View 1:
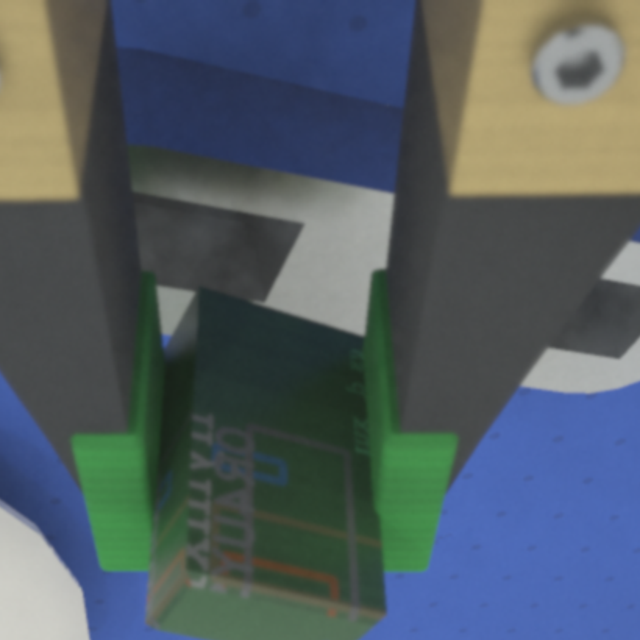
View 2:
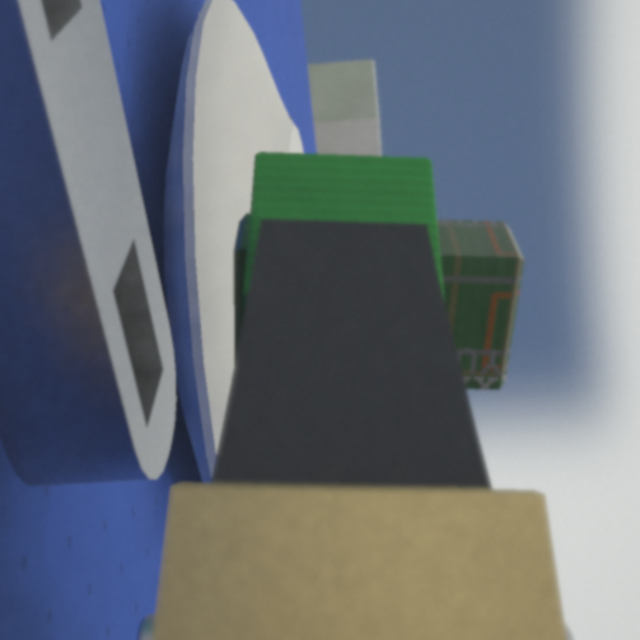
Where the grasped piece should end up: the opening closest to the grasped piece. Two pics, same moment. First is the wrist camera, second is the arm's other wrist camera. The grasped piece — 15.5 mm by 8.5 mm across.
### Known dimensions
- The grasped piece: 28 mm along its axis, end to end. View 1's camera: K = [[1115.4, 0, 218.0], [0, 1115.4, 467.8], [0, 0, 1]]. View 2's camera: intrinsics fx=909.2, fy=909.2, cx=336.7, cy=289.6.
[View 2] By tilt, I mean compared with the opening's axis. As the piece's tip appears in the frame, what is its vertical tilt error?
Tip tilted up
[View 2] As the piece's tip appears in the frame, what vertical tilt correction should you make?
Tip tilted down
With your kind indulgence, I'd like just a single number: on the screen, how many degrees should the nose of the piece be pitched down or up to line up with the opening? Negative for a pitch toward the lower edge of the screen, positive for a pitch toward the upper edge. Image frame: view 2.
-5°
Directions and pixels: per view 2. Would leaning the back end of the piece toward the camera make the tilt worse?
No
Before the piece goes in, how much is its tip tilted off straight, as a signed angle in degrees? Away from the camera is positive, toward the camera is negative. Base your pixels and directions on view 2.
-5°
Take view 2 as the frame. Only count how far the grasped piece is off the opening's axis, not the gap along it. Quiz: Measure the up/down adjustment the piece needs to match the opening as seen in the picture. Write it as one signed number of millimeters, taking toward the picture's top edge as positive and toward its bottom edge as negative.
-3.1 mm
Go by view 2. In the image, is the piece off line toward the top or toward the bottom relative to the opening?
Toward the top
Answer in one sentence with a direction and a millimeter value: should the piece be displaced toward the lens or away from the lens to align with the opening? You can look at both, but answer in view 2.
It should be displaced 3.8 mm away from the lens.
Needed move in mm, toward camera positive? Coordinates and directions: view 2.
-3.8 mm
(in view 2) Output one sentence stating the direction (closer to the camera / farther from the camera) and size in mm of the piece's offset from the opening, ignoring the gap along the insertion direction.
The piece is 3.8 mm closer to the camera.
